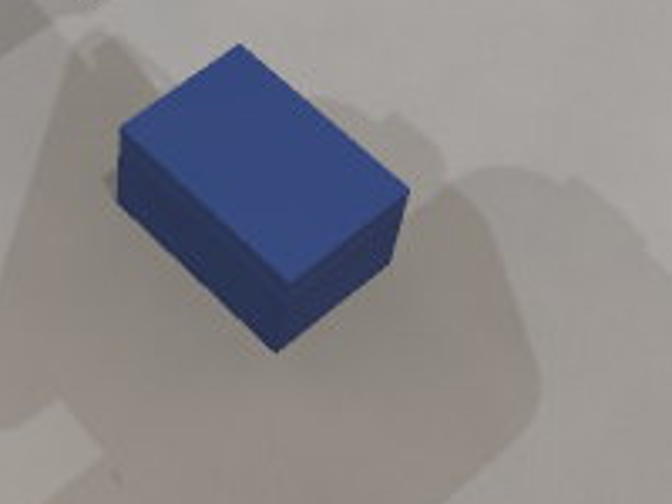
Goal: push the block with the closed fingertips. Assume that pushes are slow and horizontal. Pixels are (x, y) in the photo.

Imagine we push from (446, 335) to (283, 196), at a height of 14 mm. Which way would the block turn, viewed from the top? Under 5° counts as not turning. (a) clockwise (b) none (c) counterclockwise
b
